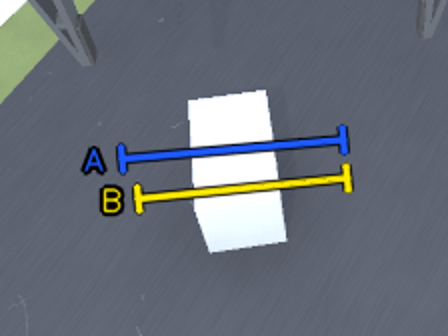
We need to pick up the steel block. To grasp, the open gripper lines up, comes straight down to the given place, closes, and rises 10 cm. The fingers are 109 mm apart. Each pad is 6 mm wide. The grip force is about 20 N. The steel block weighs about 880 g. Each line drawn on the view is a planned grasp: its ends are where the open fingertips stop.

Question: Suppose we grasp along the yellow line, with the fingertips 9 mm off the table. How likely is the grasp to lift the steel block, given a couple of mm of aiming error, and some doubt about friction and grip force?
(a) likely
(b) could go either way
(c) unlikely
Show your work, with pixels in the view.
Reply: Open fingertips: (138, 198) and (347, 178)
Way in: clear.
The fingers overlap it by 35 mm from their tips.
Width at the pads: 39 mm
Once gripped, the pads press on it head-on.
Weight: about 880 g
Center of mass: (237, 171), 3 mm horizontally from the middle of where it's gripped
The pads can hold that.
Answer: a
